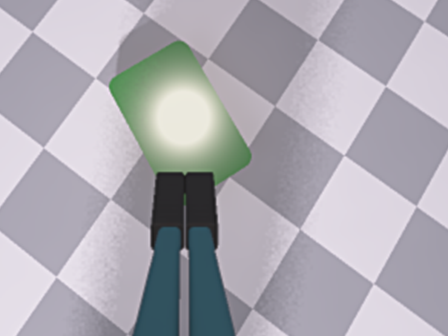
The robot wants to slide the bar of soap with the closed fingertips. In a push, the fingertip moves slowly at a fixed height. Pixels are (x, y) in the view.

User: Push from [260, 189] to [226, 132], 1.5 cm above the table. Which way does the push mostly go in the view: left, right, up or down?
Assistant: up

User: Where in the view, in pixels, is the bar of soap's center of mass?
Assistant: [179, 120]

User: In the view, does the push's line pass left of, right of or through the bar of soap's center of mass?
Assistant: Right of it

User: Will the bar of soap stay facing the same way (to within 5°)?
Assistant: No
